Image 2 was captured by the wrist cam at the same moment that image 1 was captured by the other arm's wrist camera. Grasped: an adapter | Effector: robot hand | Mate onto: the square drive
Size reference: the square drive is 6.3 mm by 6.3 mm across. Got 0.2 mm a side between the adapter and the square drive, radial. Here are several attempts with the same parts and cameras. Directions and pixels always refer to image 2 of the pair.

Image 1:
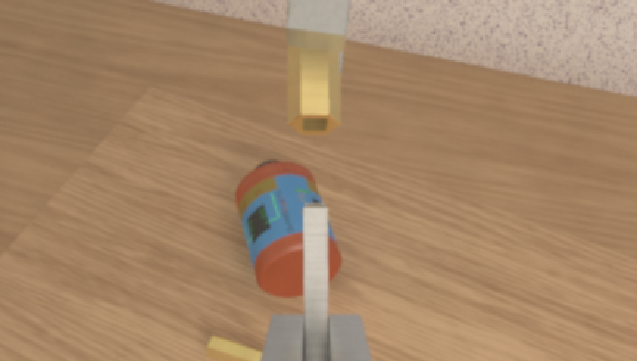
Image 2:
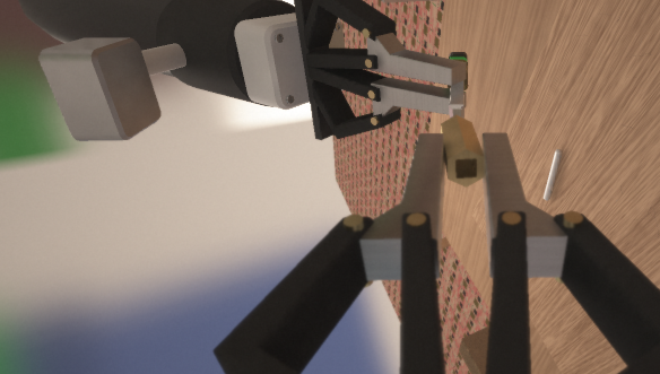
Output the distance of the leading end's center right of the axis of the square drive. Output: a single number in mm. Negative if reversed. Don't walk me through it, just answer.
0.0
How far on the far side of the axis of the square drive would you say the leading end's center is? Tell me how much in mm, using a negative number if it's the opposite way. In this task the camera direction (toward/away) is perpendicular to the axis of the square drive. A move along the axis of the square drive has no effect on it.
0.1
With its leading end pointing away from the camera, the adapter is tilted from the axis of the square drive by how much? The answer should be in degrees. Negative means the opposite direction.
0
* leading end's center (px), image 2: (456, 131)
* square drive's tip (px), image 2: (456, 112)

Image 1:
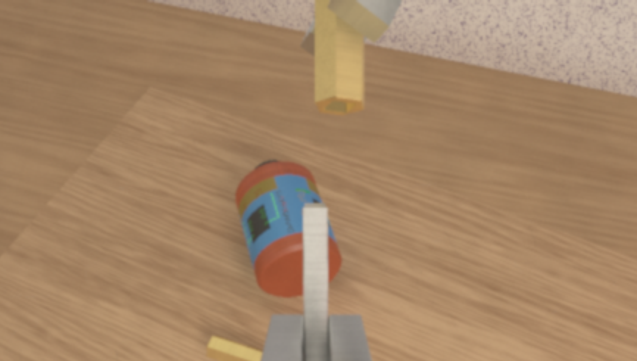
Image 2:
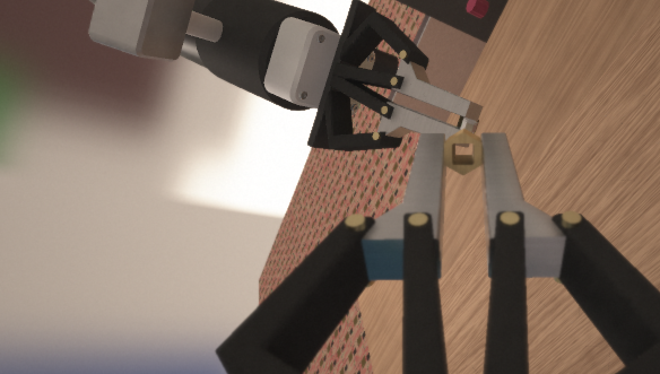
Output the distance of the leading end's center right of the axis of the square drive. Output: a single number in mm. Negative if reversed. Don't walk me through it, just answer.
-2.2
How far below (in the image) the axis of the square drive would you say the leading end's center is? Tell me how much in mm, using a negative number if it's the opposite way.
6.2
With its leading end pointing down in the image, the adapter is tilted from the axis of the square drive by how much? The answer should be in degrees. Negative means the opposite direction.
0
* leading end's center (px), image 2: (464, 145)
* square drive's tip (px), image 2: (469, 127)

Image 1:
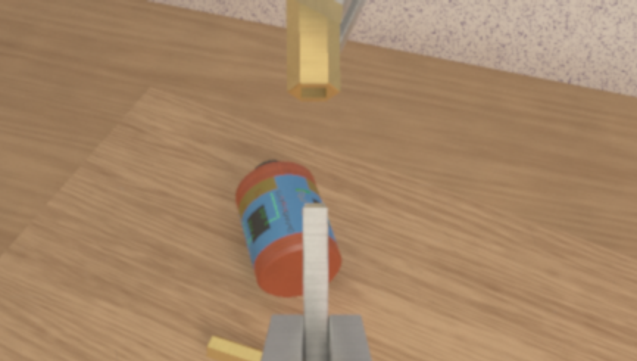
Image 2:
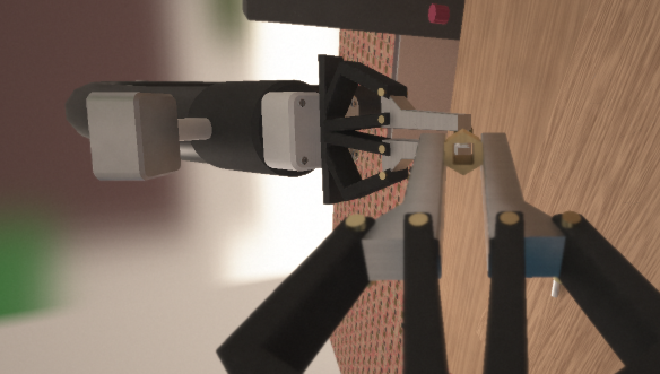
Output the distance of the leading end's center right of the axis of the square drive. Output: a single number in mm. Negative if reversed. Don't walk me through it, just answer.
0.0
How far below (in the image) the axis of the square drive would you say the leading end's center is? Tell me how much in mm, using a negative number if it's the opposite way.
0.0
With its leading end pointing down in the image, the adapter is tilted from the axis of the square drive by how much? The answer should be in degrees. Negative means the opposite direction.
0
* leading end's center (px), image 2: (463, 146)
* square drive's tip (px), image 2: (463, 141)
